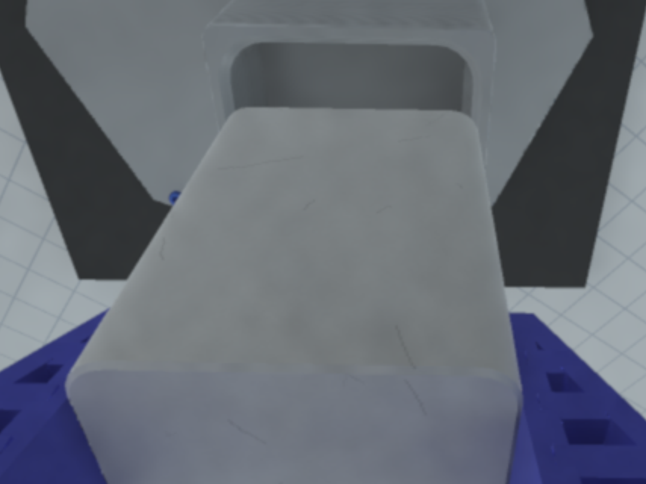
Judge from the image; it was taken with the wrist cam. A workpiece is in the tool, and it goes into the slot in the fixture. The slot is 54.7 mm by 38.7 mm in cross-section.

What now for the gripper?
It's lined up and straight, so push it straight in.

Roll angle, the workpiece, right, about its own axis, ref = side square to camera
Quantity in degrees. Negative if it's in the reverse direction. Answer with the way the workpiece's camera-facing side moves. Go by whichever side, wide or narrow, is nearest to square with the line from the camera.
-11

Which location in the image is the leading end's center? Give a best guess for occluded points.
(354, 182)

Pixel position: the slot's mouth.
(353, 129)

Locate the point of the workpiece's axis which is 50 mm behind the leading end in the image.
(320, 369)

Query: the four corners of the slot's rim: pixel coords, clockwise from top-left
(221, 44), (476, 48), (465, 202), (247, 199)

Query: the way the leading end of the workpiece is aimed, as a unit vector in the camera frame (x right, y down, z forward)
[0.01, -0.57, 0.82]

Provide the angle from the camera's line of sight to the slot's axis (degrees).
26°

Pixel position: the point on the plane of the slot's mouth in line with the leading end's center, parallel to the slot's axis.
(364, 126)

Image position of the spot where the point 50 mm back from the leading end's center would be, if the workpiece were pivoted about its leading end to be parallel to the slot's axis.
(320, 369)
